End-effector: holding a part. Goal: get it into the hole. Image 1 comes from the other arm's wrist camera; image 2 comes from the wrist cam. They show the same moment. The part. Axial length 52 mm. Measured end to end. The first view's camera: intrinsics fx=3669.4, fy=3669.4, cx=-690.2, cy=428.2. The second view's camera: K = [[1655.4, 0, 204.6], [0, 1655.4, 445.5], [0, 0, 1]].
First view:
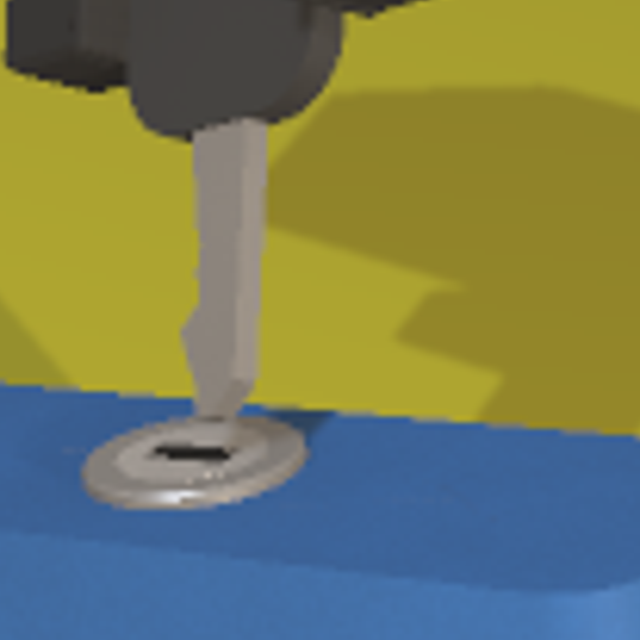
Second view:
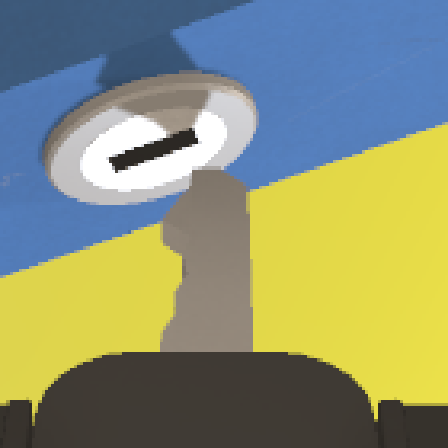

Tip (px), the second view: [205, 179]
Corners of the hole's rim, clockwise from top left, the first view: [143, 456], [163, 443], [241, 450], [221, 463]

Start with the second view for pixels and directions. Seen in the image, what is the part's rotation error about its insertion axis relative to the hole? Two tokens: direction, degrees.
clockwise 16
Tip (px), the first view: [214, 418]
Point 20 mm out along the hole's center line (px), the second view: [213, 347]
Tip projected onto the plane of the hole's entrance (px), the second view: [193, 141]
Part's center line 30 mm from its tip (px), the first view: [230, 93]

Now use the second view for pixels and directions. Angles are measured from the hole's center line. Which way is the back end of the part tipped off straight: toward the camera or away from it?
The back end is tipped toward the camera.

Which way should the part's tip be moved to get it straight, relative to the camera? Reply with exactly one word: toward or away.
toward

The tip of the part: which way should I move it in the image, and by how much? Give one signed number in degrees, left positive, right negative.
10°

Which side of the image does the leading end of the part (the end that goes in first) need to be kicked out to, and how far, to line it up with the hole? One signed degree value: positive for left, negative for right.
10°

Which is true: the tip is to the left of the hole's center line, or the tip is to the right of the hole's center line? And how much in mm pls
Right, 4 mm

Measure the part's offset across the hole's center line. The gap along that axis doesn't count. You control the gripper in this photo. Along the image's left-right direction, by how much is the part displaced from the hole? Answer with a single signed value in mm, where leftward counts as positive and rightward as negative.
-4 mm
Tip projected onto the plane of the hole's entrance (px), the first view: [220, 460]
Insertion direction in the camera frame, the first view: [0.21, 0.93, 0.30]
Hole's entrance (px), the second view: [153, 149]
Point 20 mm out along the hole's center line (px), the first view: [160, 244]
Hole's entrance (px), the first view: [191, 453]

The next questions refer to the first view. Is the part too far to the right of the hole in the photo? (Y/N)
Y

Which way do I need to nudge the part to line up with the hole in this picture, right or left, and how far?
Left, 2 mm

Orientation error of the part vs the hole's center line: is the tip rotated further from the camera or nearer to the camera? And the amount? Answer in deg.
Nearer, 31 degrees

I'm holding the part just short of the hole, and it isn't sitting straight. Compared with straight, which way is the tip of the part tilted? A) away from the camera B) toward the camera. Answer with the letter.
B

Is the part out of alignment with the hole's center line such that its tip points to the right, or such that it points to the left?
Left

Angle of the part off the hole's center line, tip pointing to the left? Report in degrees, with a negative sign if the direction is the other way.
11
